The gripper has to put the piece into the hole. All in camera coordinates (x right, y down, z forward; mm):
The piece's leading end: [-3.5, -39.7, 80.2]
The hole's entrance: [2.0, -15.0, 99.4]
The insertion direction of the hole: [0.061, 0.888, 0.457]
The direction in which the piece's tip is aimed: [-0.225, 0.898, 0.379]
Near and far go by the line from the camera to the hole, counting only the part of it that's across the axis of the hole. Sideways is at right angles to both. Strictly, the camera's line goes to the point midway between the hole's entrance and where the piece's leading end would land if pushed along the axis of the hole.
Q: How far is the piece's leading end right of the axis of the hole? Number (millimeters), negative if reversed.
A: -3.7
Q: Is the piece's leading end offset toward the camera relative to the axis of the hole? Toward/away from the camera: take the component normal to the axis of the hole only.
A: yes
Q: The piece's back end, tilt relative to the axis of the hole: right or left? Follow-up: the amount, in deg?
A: 17° right
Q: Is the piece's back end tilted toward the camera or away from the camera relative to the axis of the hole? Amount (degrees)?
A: 4° away
